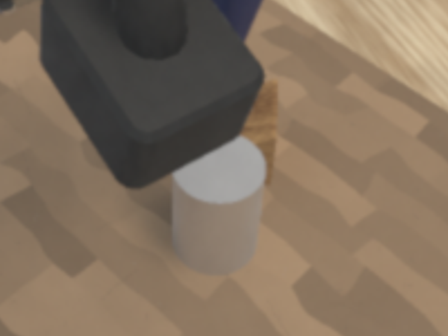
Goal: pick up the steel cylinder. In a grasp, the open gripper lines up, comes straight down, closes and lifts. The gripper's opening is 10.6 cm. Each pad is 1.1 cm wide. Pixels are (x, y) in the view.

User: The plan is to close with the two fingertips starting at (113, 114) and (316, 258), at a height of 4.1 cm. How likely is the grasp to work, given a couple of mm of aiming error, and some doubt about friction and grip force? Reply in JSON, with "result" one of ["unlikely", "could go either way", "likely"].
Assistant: {"result": "likely"}
